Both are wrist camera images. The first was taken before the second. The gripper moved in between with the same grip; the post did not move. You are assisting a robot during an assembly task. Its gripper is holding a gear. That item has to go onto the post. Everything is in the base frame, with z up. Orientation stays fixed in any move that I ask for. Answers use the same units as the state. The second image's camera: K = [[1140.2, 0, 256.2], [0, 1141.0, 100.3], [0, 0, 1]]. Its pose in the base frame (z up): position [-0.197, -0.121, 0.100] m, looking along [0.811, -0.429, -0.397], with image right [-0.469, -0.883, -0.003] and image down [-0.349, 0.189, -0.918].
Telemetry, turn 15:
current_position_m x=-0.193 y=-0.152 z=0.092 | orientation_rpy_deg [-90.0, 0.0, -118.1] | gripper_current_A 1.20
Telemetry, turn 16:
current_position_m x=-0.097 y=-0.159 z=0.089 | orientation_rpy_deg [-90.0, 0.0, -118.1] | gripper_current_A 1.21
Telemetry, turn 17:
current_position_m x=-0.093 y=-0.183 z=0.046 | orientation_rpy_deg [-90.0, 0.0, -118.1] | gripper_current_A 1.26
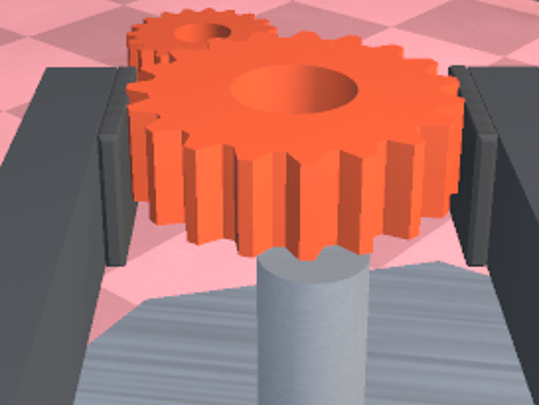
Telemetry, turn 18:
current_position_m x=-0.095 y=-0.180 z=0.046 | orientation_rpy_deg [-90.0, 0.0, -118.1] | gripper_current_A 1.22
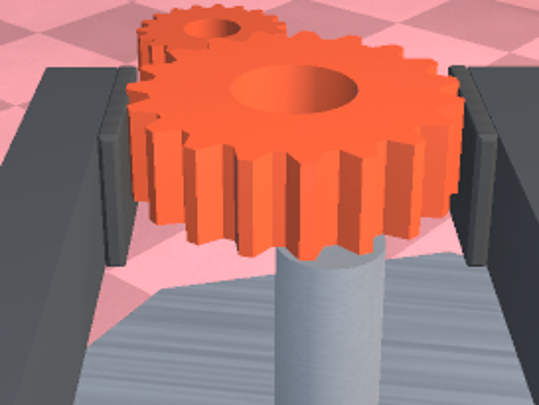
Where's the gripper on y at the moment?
-0.180
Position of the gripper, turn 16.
x=-0.097 y=-0.159 z=0.089
